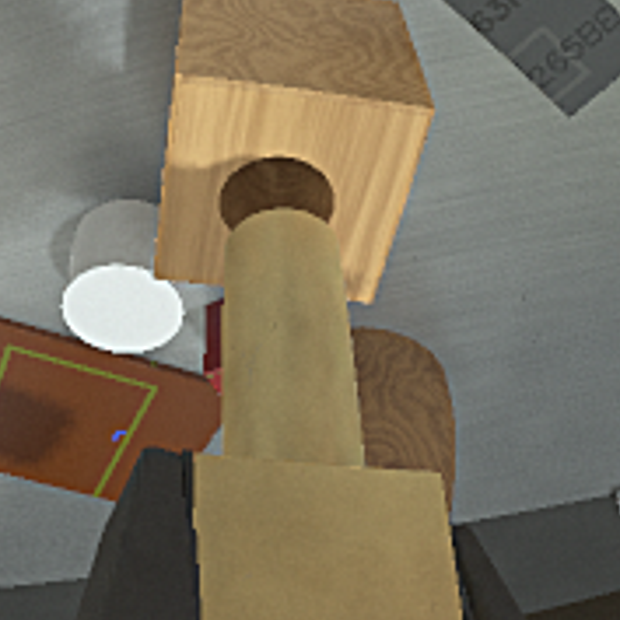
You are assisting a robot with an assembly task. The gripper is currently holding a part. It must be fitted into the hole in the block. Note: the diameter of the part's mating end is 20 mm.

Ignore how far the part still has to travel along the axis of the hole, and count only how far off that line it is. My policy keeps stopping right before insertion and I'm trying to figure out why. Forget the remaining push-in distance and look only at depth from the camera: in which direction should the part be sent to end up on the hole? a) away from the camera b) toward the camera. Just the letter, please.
a
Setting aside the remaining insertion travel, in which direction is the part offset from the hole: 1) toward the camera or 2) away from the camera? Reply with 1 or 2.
1
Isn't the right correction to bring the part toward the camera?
No
